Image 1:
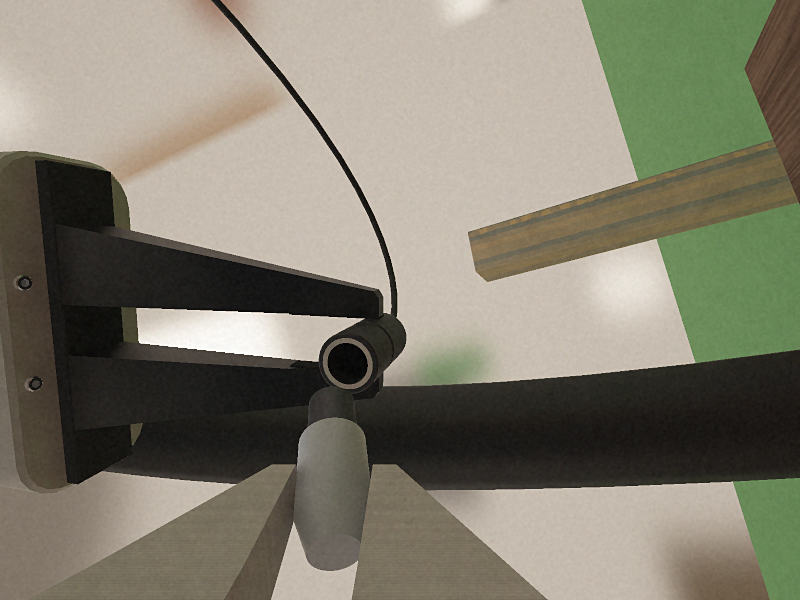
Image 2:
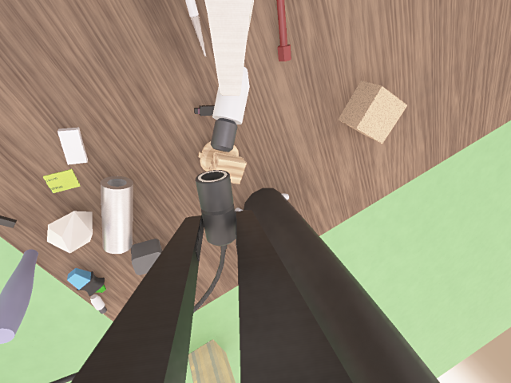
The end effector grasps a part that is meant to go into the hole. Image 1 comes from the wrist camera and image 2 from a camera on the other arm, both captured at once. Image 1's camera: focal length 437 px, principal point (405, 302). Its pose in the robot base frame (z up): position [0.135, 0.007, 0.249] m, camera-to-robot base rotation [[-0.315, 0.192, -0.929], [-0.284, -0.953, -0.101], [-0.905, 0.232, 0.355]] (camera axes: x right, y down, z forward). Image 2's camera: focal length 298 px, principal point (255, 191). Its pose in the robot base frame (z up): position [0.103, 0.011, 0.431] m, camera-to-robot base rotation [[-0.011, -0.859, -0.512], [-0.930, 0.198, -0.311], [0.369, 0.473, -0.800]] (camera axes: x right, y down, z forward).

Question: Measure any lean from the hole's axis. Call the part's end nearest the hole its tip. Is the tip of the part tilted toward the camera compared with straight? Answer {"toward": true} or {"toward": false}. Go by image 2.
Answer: {"toward": true}

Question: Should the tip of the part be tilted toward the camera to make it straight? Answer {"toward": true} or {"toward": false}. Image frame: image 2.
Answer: {"toward": false}
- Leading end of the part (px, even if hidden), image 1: (331, 400)
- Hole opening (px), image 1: (347, 363)
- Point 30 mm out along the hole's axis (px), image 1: (293, 404)
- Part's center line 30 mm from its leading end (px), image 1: (333, 509)
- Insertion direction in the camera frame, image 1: [0.22, -0.13, 0.97]
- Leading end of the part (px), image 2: (220, 150)
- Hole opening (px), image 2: (212, 176)
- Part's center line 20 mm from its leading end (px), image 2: (229, 107)
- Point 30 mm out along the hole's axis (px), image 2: (202, 111)
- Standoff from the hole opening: 11.9 mm
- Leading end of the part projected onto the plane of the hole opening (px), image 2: (224, 174)
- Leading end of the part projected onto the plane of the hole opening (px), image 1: (349, 384)

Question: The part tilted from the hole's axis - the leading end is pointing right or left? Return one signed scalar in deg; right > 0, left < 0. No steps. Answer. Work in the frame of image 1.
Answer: -21

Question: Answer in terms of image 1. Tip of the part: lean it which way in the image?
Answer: Right
